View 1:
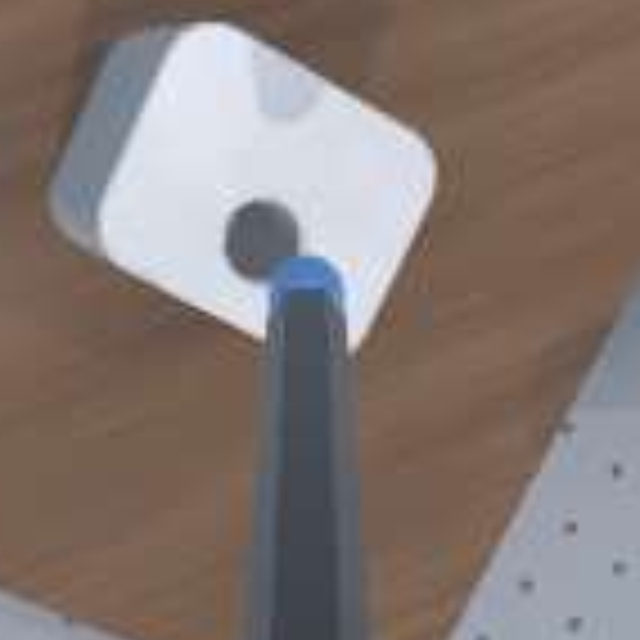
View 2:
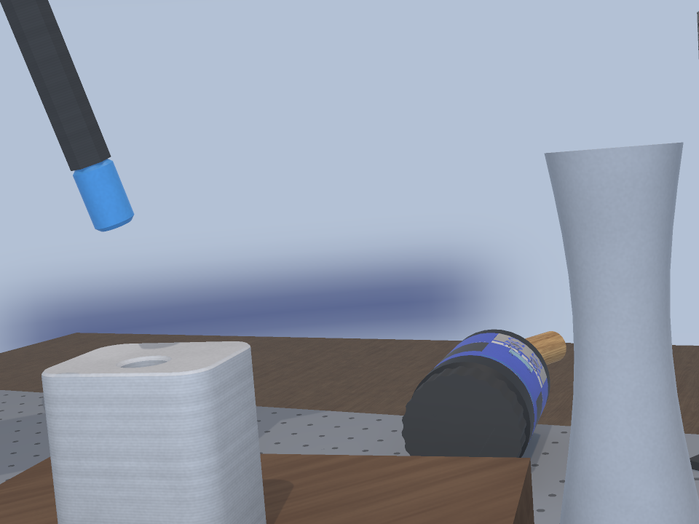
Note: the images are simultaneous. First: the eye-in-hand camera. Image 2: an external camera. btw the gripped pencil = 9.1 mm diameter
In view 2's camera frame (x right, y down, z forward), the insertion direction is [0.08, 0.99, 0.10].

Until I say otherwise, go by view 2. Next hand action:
Swing the gripped pencil's rear end 16 degrees right and 7 degrees away from the camera, pivoting on its leading end. Move the gripped pencil 3 mm right and 3 mm away from the camera. Then guide it straight in.
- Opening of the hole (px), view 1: (264, 241)
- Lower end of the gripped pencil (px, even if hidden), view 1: (306, 290)
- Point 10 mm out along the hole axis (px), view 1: (283, 247)
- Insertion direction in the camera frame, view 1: [-0.26, -0.36, 0.90]
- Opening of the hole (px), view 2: (143, 361)
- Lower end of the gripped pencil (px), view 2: (116, 225)
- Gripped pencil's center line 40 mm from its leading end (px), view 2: (44, 50)
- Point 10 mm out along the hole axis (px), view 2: (139, 318)
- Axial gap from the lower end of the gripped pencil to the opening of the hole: 32 mm
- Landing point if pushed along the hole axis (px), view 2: (130, 365)
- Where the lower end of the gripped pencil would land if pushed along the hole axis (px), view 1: (244, 265)
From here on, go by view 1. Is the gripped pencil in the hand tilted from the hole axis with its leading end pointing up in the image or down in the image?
Up
